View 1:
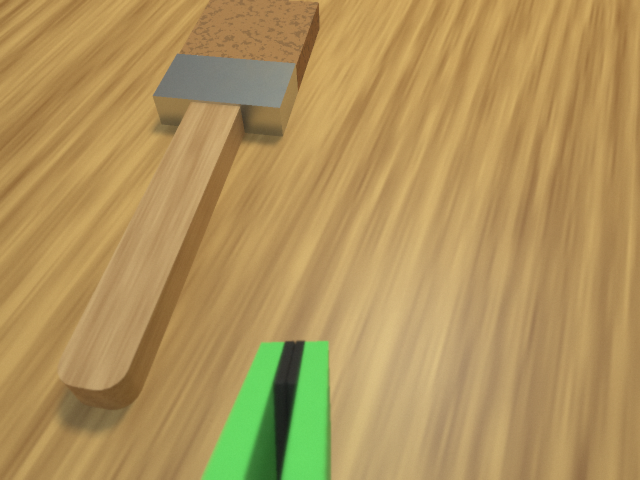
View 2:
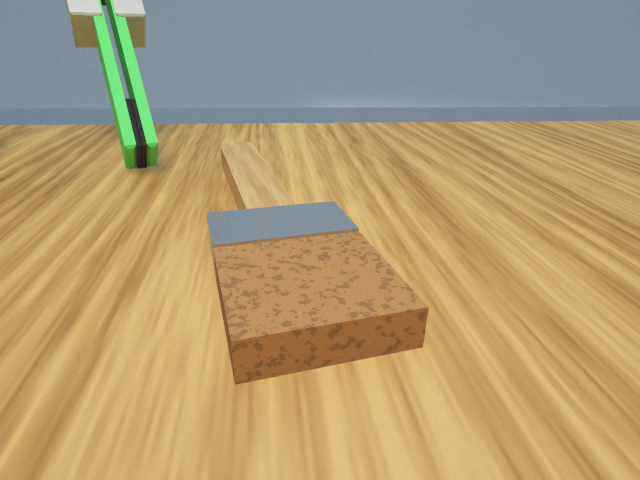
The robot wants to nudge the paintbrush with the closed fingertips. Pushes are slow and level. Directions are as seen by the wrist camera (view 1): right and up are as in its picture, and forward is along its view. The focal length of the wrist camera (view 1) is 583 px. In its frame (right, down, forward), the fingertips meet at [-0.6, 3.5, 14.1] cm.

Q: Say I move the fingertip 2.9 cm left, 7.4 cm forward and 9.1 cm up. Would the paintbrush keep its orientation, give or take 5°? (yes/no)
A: yes
